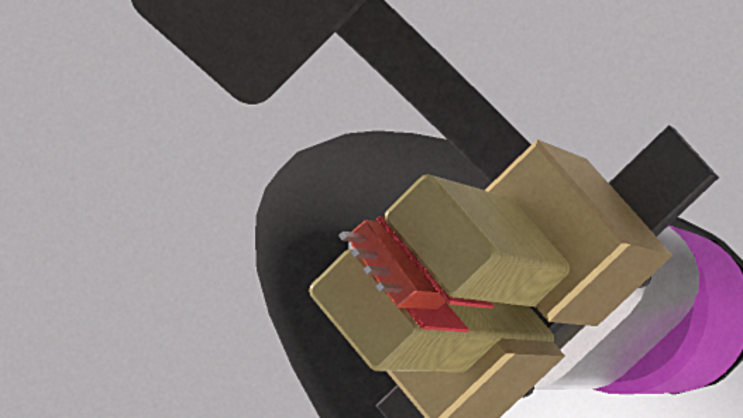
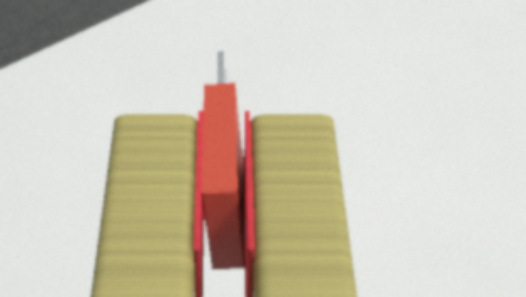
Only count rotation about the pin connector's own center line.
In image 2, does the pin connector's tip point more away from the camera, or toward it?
Away

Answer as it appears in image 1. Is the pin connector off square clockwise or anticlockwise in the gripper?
Clockwise
